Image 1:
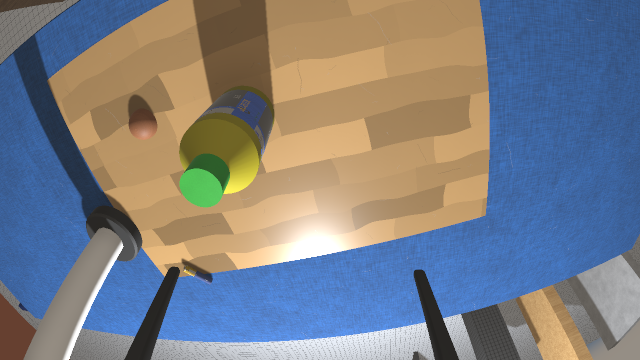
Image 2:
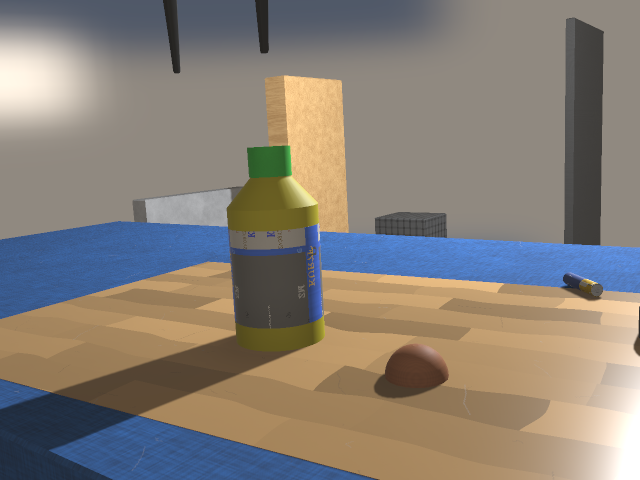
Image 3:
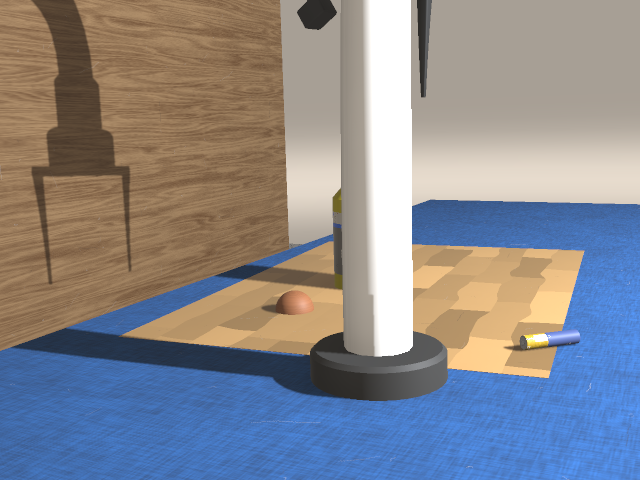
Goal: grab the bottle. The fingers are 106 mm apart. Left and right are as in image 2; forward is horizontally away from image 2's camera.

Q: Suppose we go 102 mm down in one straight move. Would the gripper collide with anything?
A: Yes
